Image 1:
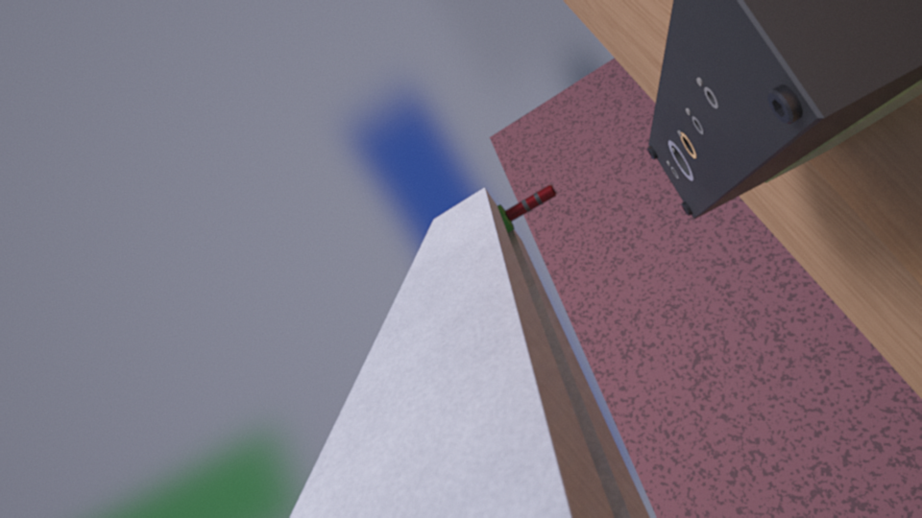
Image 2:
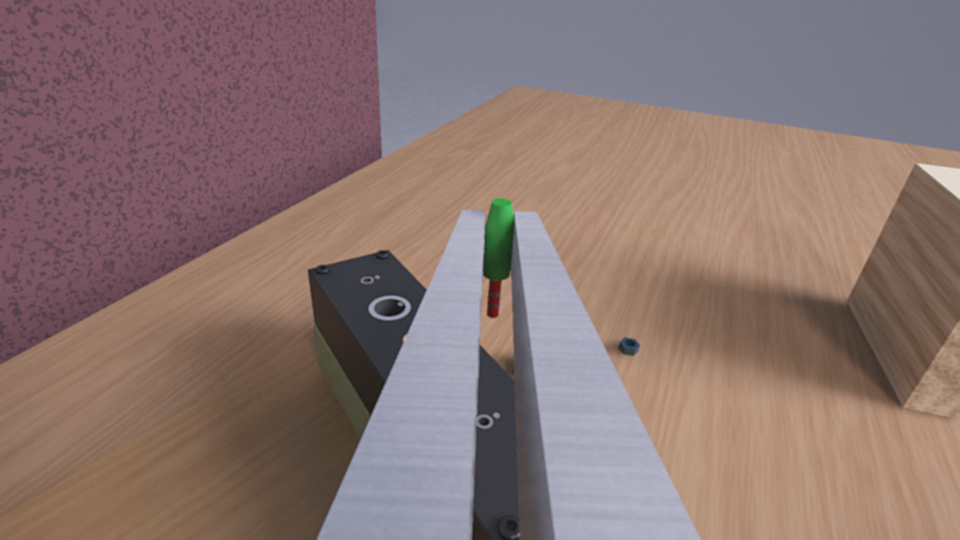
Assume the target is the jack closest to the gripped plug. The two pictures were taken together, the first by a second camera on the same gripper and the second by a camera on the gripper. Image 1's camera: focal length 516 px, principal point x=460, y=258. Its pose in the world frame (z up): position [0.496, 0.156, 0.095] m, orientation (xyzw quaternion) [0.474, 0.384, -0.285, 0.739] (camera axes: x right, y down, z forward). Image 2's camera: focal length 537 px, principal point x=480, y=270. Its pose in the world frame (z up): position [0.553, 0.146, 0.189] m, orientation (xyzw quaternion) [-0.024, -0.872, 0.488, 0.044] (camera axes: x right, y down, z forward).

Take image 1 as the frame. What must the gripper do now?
It's lined up and straight, so slide it straight in.
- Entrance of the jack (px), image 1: x=711, y=97
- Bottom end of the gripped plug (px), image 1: x=554, y=189
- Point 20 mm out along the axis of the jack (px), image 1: x=632, y=143
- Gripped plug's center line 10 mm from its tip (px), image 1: x=520, y=209
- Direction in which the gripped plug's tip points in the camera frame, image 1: [0.84, -0.48, -0.25]
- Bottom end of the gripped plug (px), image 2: x=492, y=316
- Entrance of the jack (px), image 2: x=484, y=421
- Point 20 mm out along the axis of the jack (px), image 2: x=487, y=374
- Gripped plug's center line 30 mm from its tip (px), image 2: x=500, y=218
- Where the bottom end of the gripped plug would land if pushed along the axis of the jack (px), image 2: x=484, y=421
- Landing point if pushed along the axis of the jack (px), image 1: x=711, y=97
